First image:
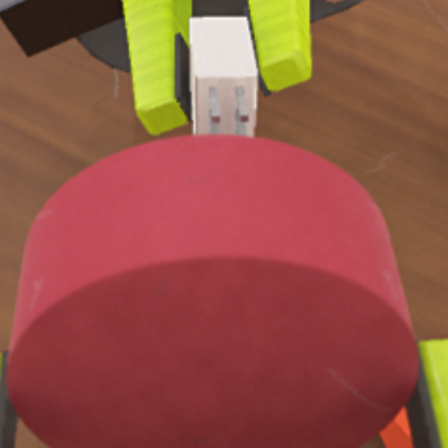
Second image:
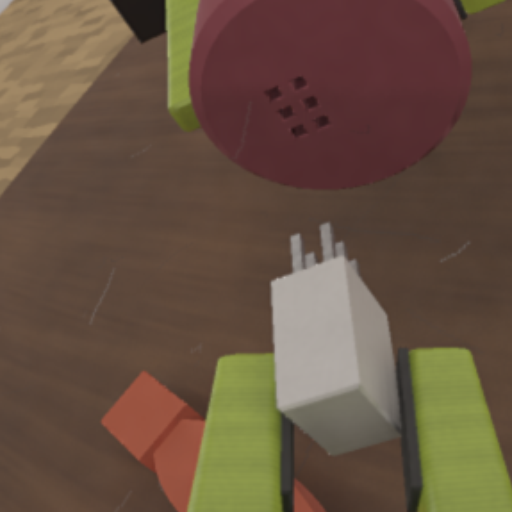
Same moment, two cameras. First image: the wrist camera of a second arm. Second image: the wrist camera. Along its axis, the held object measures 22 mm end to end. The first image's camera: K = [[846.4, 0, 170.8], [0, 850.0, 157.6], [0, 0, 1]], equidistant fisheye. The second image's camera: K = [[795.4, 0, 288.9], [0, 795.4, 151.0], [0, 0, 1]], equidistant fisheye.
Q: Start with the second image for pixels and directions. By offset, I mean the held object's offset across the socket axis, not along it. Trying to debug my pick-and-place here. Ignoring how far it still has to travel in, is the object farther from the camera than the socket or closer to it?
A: Farther
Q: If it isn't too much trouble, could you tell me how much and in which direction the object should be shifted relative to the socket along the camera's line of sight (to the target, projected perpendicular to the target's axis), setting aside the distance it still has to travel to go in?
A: 2 mm toward the camera
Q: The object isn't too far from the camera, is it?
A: Yes, it is.
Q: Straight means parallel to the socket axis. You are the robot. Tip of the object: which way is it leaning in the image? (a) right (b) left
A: b
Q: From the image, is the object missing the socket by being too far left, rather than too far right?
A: No
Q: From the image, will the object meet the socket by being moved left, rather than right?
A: Yes
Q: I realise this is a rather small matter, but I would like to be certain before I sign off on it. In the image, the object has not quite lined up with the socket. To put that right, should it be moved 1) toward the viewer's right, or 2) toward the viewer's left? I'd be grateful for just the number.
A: 2
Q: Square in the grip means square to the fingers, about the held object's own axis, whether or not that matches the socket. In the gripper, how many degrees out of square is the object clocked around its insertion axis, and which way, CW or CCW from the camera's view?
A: 25° CCW
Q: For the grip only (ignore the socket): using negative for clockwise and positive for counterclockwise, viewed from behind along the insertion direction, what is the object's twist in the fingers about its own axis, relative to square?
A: 25°
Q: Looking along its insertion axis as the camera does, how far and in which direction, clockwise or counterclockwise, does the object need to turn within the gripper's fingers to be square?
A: It needs to turn 25° clockwise in the fingers.
